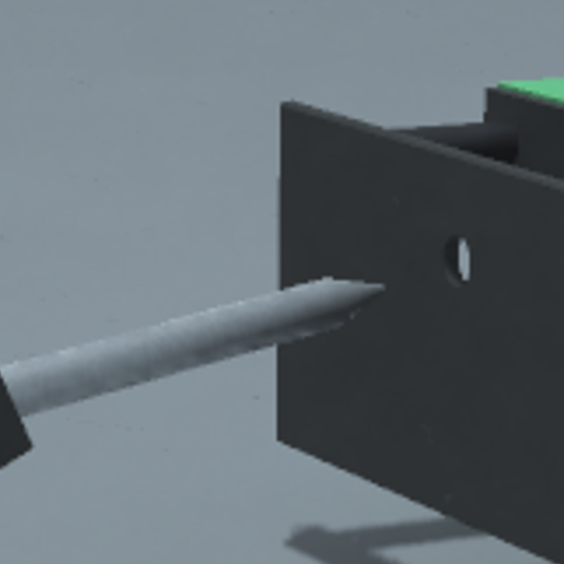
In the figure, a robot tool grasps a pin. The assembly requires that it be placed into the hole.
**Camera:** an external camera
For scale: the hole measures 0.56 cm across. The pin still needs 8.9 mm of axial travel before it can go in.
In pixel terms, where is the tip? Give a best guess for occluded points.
(383, 288)

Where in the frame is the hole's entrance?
(456, 260)

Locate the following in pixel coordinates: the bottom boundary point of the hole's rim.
(458, 287)

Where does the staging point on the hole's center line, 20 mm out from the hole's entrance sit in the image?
(289, 275)

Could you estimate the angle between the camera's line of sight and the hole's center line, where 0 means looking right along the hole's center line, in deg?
60°

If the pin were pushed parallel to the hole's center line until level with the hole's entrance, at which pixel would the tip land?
(457, 281)

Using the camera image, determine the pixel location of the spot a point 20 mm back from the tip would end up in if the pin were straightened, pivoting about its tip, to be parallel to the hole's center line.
(213, 303)

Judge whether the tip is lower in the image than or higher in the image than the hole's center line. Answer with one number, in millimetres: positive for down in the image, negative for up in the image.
2.2

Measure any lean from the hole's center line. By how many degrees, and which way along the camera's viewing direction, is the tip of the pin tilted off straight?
14° away from the camera

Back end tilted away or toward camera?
toward

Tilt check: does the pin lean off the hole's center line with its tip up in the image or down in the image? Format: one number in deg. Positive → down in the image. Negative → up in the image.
-8
